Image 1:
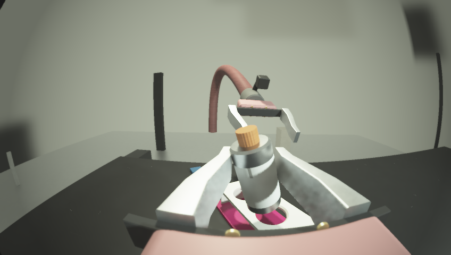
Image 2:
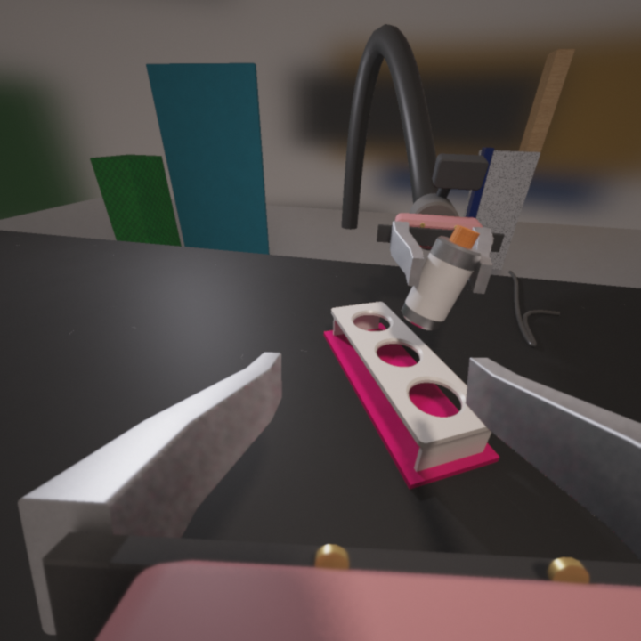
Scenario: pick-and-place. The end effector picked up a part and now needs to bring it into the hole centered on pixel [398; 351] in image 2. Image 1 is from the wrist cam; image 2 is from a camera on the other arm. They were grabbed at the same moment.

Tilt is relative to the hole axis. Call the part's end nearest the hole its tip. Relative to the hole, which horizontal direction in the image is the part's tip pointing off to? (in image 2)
Left

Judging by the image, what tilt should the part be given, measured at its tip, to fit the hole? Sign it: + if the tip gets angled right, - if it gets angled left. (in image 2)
15°

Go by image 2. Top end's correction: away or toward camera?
toward

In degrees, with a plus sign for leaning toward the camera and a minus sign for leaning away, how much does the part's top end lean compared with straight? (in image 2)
-9°

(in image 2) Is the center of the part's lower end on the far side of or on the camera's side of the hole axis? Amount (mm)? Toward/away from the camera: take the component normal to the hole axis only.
Far side, 16 mm

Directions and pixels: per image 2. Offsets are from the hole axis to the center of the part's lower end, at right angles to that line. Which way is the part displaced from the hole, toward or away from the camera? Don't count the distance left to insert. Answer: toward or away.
away
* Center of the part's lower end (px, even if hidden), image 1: x=264, y=202
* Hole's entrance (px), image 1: x=271, y=213
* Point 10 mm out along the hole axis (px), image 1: x=272, y=206
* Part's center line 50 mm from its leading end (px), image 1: x=254, y=163
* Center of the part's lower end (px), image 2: x=419, y=320
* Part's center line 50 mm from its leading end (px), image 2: x=447, y=268
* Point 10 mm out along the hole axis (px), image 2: x=400, y=342
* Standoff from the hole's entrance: 27 mm
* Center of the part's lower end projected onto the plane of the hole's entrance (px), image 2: x=414, y=345
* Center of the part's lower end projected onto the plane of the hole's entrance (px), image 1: x=261, y=221

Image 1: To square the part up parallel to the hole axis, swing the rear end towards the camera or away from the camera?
Away

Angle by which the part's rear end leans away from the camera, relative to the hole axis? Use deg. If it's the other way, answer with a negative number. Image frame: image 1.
-11
